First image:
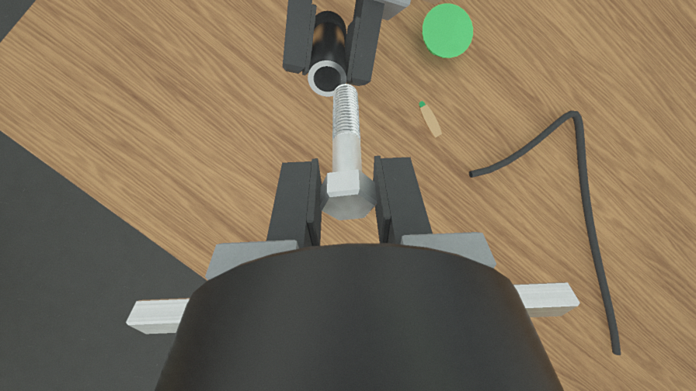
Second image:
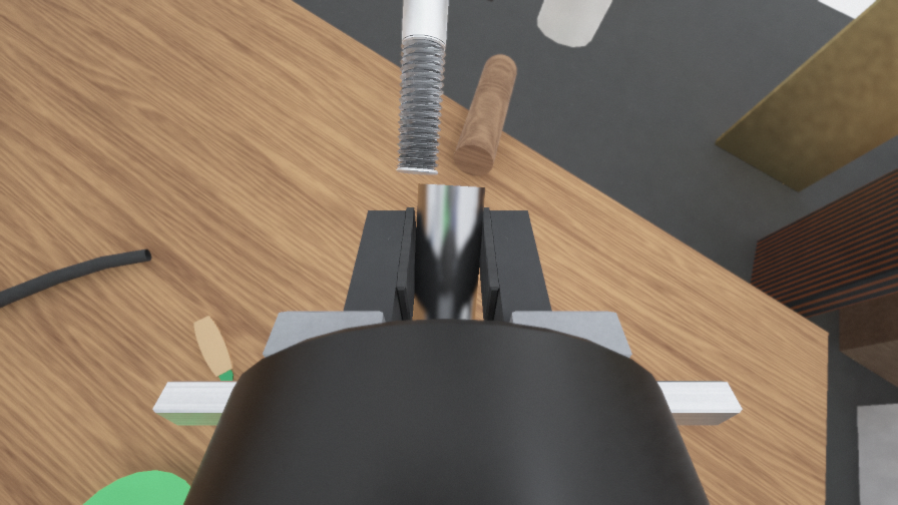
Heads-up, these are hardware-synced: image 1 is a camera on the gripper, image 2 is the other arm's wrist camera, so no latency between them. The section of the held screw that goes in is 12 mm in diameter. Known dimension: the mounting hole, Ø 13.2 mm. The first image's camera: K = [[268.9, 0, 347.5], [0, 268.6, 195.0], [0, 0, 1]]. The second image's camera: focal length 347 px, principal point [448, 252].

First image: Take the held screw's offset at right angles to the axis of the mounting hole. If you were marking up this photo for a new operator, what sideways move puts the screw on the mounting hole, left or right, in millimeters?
Left, 8.6 mm
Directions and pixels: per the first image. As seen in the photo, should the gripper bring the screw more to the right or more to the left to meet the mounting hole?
It should bring it more to the left.
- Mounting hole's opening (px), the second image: [451, 185]
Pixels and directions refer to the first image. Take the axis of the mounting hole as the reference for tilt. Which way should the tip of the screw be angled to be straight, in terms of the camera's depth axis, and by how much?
Away from the camera, 2°
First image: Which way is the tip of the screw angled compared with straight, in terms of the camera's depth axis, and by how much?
Toward the camera, 2°
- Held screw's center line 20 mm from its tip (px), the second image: [421, 97]
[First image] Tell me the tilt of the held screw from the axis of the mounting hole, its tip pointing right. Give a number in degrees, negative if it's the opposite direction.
+1
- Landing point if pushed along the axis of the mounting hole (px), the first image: [345, 90]
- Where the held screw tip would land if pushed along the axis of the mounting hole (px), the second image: [416, 183]
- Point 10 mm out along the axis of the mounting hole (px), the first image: [327, 91]
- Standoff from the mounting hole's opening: 2.8 mm
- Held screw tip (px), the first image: [345, 94]
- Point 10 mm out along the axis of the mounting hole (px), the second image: [454, 147]
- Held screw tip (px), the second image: [417, 173]
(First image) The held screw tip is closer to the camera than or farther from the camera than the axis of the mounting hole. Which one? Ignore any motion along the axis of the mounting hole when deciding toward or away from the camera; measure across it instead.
Farther
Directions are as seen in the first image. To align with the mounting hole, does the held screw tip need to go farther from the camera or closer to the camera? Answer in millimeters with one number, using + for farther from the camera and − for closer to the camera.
-5.9
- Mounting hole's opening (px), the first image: [327, 79]
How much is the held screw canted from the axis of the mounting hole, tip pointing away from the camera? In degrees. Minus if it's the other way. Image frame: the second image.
-2
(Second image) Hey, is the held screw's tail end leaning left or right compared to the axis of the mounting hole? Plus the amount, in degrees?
0 degrees
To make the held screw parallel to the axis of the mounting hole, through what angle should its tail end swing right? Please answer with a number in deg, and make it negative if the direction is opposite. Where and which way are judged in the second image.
0
